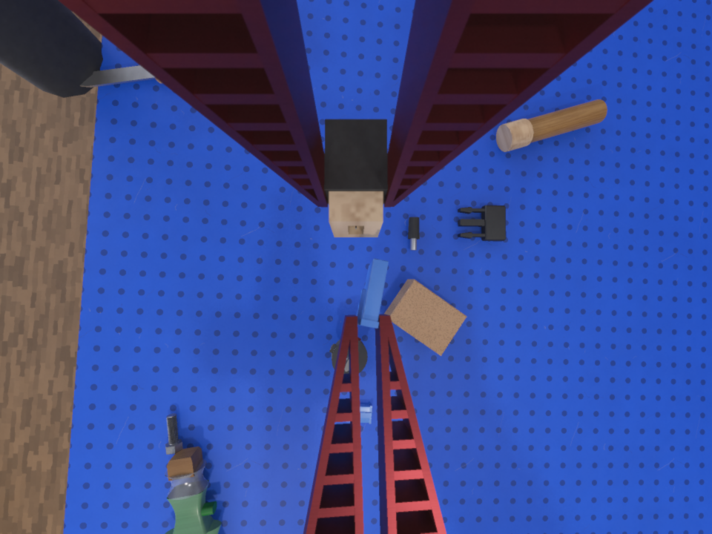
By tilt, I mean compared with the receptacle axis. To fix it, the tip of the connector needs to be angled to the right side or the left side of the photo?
It needs to be angled to the left side.

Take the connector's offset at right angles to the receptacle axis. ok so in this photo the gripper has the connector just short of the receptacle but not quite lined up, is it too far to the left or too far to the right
too far to the right

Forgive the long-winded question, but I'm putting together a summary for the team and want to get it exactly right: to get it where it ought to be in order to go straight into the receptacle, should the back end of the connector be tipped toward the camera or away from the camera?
Away
